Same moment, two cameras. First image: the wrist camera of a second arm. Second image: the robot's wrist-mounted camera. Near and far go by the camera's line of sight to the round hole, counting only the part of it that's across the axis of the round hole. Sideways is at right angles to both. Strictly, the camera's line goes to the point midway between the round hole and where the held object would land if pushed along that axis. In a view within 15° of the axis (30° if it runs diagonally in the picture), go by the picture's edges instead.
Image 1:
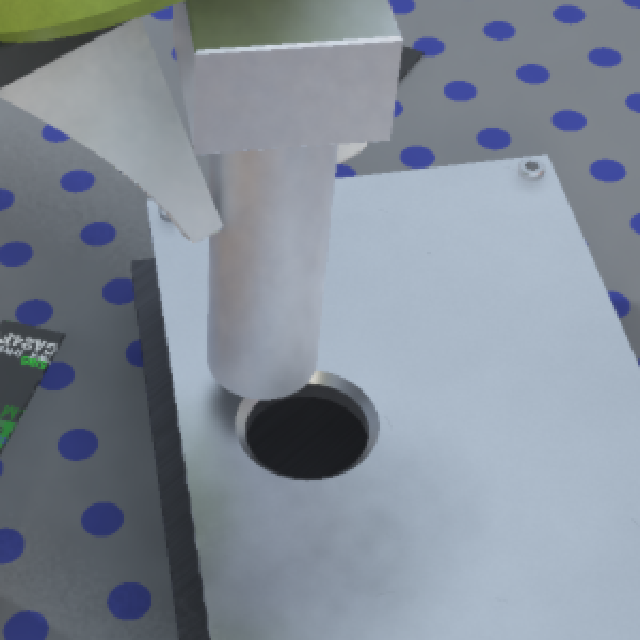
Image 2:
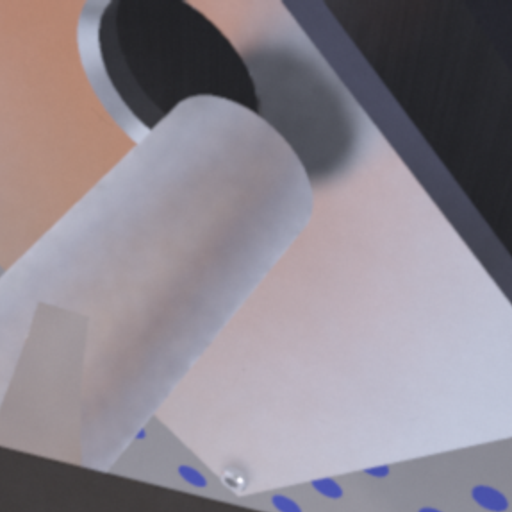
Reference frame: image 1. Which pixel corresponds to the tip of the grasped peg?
(261, 358)

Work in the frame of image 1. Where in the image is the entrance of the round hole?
(307, 423)

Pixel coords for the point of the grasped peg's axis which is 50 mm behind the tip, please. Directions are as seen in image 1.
(272, 170)

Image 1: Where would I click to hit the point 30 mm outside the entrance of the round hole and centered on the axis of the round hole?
(309, 321)

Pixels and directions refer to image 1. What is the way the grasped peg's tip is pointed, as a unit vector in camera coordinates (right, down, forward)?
[0.01, 0.68, 0.73]

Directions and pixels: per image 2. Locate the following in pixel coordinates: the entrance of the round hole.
(170, 86)

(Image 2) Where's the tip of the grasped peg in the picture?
(239, 171)

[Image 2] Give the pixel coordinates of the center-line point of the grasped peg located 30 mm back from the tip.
(104, 319)

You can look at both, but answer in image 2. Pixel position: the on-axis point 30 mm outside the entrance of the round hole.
(34, 215)

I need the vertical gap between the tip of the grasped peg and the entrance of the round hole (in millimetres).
6.7 mm

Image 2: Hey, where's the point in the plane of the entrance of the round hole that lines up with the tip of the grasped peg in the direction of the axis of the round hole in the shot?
(264, 143)

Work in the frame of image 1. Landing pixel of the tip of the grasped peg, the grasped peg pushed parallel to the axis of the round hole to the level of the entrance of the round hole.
(262, 379)

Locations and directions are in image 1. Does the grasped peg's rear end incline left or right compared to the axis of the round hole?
Right

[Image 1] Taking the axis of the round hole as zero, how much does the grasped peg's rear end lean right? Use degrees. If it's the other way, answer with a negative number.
3

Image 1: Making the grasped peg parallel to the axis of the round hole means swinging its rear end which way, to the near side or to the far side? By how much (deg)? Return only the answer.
Near side, 1 degree

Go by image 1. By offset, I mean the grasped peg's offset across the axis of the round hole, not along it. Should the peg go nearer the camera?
Yes

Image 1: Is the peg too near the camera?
No

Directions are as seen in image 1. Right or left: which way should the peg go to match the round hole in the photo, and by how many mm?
Right, 9.2 mm
